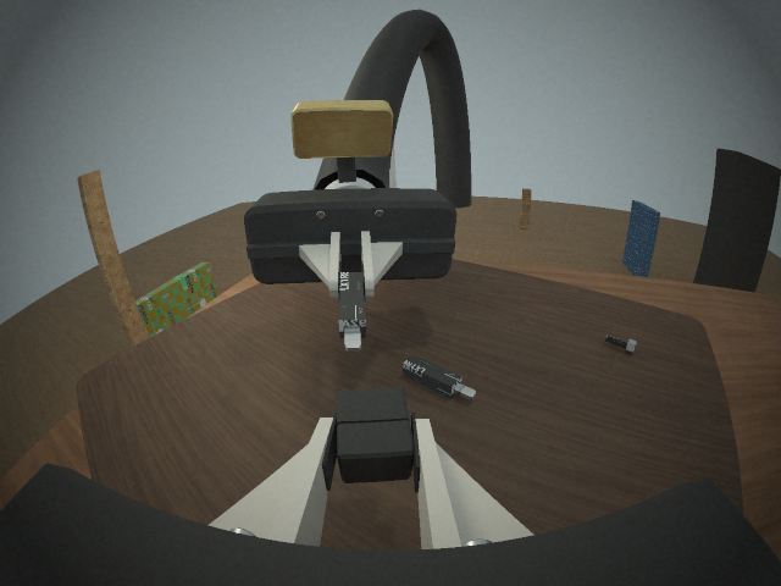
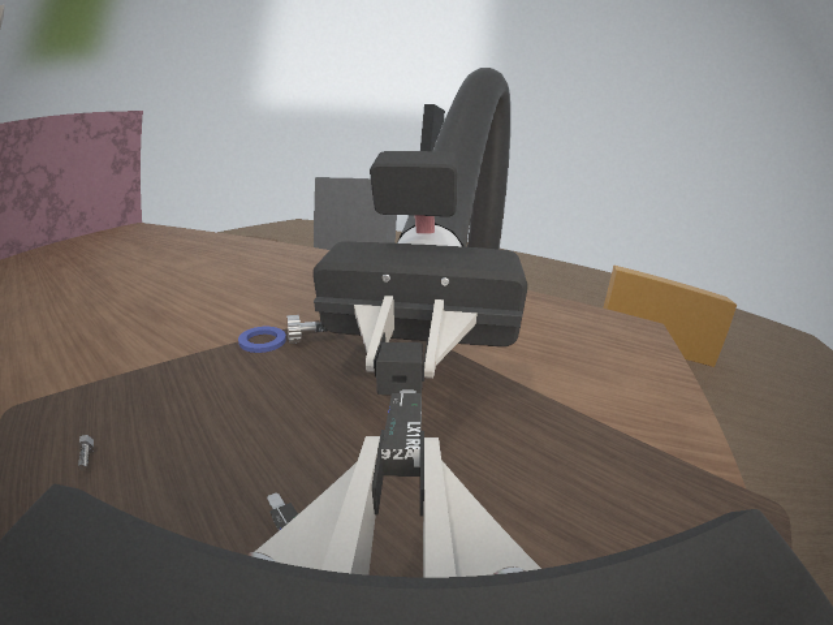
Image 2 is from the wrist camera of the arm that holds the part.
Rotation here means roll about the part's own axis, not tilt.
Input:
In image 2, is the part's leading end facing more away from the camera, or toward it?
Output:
away
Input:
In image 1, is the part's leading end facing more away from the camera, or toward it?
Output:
toward
